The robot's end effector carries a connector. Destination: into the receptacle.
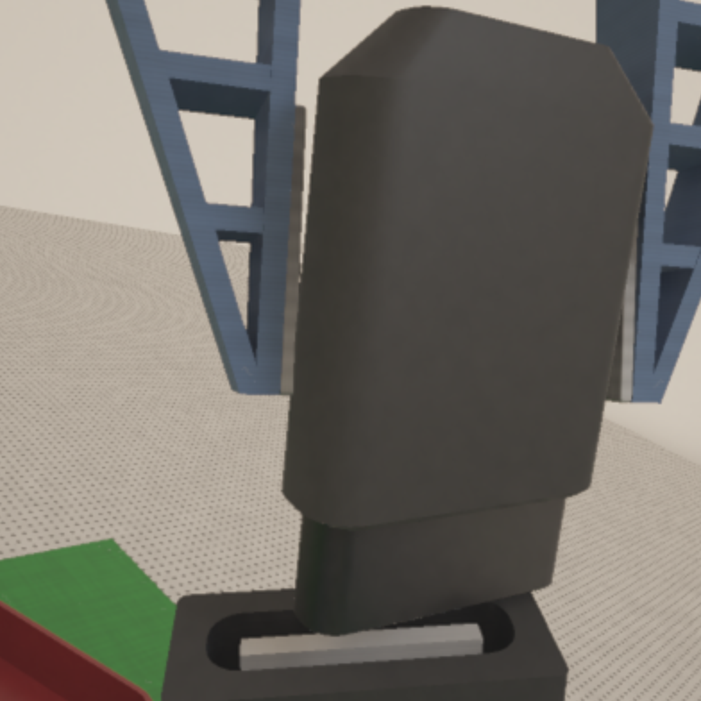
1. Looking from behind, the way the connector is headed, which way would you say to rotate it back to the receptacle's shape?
Clockwise.

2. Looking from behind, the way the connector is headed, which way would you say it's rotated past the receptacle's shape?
Counterclockwise.

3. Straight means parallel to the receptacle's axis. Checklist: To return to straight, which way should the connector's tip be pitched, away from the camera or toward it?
The tip should be pitched 8° away from the camera.

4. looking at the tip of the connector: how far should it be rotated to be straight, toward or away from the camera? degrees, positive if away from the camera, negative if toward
+8°

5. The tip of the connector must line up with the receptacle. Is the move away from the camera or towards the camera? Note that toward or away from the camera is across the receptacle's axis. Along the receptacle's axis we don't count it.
towards

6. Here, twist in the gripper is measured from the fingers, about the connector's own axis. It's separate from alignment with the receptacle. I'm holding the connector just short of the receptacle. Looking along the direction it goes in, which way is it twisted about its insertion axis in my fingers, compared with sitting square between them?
Counterclockwise

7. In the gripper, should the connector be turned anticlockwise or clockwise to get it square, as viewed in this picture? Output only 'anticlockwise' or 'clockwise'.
clockwise
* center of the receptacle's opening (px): (362, 632)
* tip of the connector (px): (430, 592)
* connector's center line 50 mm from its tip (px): (502, 61)
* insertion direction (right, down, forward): [-0.01, 0.95, 0.32]
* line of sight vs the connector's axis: 61°
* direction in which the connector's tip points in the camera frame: [-0.11, 0.97, 0.20]
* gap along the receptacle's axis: 2 mm
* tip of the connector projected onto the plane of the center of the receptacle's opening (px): (429, 611)
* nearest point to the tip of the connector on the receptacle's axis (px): (362, 612)
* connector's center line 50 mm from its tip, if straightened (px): (457, 51)
